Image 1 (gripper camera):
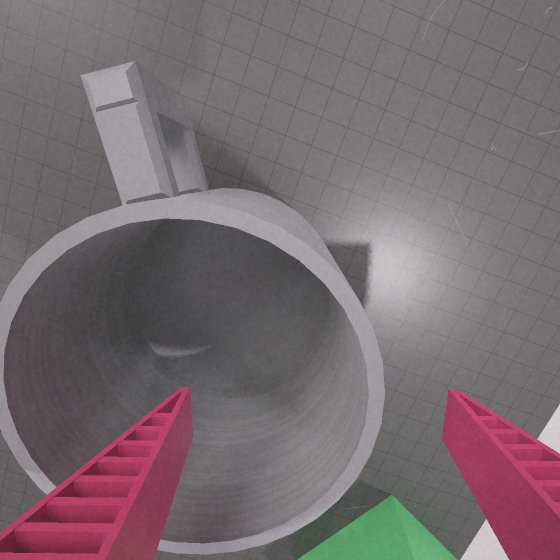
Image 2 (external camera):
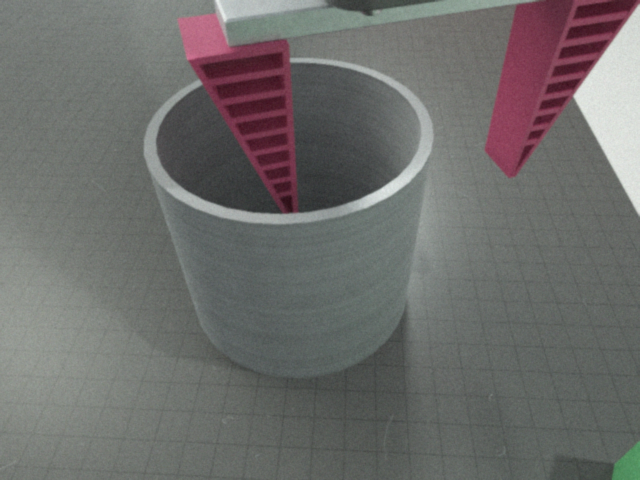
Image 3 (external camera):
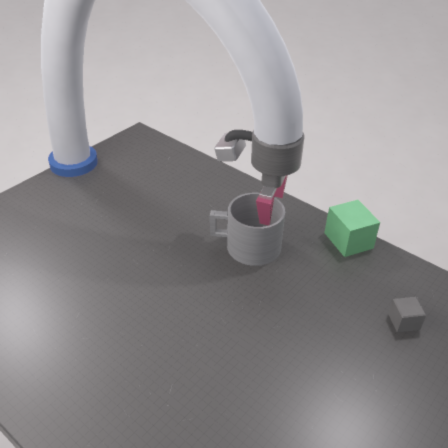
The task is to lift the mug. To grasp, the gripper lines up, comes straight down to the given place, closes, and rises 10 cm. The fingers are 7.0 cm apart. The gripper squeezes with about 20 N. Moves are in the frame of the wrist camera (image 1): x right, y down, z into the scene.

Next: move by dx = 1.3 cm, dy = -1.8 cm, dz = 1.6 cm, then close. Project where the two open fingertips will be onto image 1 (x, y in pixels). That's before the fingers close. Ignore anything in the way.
[242, 339] and [462, 341]

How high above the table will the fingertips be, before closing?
3.6 cm

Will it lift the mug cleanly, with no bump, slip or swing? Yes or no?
Yes

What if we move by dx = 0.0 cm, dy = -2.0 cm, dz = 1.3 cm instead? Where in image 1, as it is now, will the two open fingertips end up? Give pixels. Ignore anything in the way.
[201, 333] and [426, 334]

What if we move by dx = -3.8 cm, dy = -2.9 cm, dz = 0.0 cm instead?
[55, 309] and [307, 310]

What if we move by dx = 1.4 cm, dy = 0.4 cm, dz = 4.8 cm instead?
[255, 379] and [429, 381]

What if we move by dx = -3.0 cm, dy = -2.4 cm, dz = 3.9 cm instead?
[135, 313] and [319, 314]

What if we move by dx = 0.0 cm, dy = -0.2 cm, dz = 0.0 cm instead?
[191, 403] and [445, 406]
